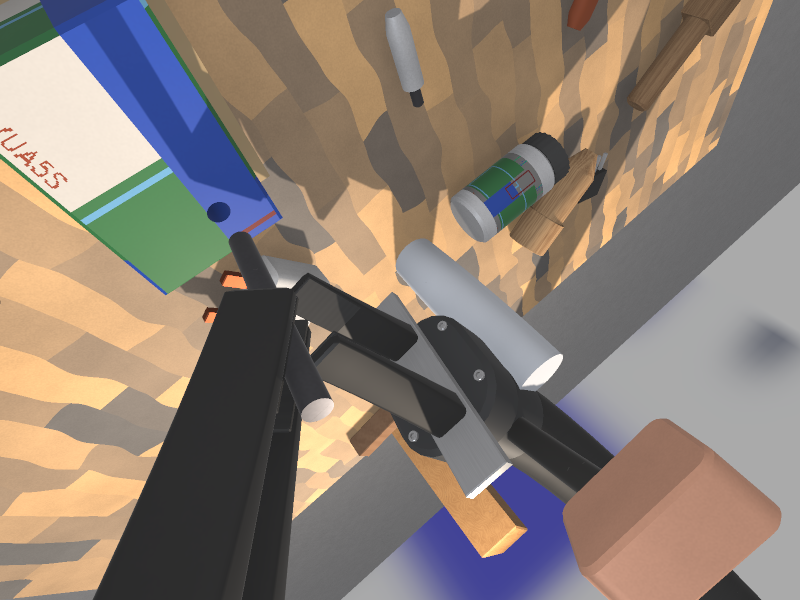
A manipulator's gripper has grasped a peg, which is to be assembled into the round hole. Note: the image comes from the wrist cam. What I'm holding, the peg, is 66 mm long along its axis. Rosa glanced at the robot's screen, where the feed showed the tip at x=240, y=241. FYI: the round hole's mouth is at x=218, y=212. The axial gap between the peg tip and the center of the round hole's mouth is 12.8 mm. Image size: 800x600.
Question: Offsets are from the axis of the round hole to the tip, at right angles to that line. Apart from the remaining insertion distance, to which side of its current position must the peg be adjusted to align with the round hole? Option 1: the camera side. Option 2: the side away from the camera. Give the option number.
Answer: 1
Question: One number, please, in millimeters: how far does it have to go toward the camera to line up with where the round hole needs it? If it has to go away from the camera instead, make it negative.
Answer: +3 mm
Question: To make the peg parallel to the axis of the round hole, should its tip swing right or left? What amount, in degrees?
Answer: 6° left
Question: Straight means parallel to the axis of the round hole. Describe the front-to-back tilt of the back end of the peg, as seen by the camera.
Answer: Leaning toward the camera
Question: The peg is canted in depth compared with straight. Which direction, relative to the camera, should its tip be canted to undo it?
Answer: Toward the camera
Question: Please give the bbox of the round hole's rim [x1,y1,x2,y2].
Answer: [206, 201, 230, 222]
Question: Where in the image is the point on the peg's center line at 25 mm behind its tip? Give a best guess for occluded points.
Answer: x=262, y=290
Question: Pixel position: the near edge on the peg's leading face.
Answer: x=234, y=232
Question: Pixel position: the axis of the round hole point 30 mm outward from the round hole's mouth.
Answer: x=257, y=268
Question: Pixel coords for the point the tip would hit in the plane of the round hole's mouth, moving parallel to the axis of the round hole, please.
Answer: x=225, y=219
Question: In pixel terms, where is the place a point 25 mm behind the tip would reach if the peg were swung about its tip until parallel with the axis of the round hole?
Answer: x=276, y=292
